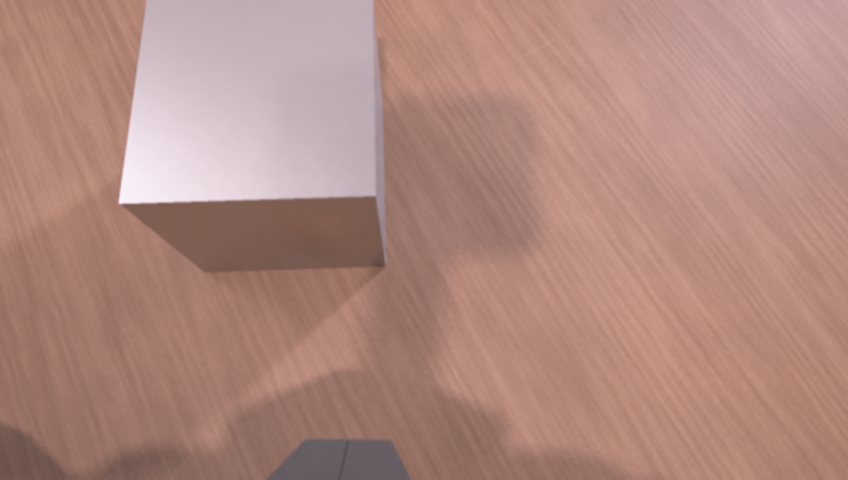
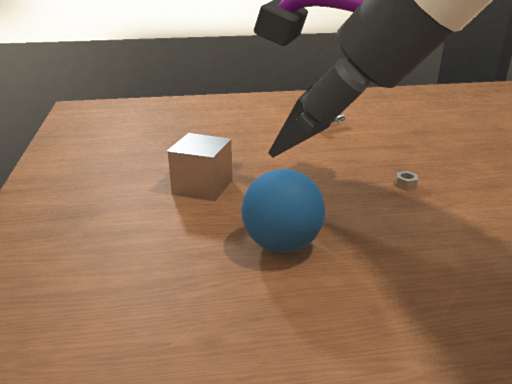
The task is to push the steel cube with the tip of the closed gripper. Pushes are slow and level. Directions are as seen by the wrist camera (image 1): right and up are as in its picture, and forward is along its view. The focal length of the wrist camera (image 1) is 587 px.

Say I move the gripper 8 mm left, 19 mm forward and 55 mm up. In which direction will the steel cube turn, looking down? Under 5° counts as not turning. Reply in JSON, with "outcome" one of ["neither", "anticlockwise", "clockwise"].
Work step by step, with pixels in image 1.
The push goes from [349, 451] to [322, 136].
In image 1, it goes mostly up.
The center of mass is at [280, 146]. Projected to the push's height, it's at [263, 109].
The push's line passes right of the center of mass.
Pushing up, right of the center of mass, turns it counterclockwise.
Answer: {"outcome": "anticlockwise"}
